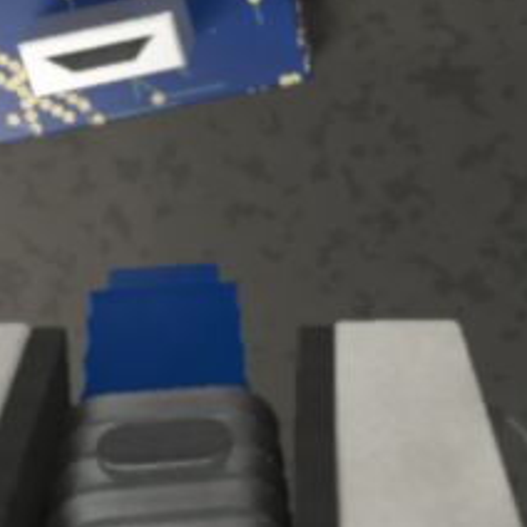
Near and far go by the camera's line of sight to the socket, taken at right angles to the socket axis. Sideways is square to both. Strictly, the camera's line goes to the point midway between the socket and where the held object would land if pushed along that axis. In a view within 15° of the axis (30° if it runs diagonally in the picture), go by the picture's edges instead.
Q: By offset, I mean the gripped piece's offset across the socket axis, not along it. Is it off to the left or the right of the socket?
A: right
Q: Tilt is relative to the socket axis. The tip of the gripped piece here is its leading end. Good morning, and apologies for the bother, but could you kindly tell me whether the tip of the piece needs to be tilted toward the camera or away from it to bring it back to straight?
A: Toward
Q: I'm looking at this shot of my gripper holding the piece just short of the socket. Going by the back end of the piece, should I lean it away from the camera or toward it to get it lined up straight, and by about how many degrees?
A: Away from the camera, 5.3°
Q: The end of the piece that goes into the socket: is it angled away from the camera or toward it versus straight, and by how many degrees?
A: Away from the camera, 5.3°
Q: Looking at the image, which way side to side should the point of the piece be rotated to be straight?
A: Right
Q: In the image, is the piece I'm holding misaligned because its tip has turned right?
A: No
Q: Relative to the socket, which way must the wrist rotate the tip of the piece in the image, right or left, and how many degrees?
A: Right, 7.1 degrees
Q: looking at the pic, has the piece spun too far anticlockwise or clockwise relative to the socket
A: clockwise
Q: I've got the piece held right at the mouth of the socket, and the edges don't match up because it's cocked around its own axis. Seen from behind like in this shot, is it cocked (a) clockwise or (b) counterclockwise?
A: a
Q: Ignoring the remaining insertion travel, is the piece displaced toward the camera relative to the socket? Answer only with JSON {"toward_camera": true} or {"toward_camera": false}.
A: {"toward_camera": false}
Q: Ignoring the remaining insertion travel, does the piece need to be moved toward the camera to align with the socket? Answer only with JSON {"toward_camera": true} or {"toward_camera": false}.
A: {"toward_camera": true}
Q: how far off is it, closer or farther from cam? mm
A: farther, 9 mm
